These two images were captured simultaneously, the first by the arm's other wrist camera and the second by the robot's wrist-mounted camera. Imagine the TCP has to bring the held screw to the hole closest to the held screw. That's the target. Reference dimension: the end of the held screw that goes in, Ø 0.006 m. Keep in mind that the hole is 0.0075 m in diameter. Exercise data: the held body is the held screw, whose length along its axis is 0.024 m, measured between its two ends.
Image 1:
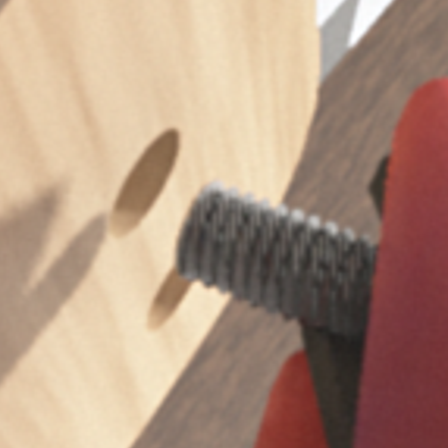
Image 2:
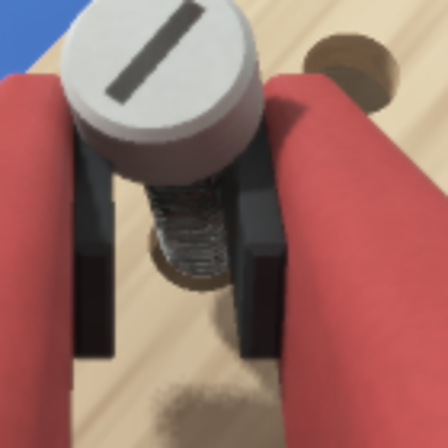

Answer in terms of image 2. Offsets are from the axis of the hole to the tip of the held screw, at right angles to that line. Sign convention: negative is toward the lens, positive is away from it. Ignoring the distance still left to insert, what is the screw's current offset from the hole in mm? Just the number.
-2
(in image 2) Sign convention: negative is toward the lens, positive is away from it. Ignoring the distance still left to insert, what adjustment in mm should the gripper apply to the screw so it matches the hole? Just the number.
2
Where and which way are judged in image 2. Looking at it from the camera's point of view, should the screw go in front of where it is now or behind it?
behind
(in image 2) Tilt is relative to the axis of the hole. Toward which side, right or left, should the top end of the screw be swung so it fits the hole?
right
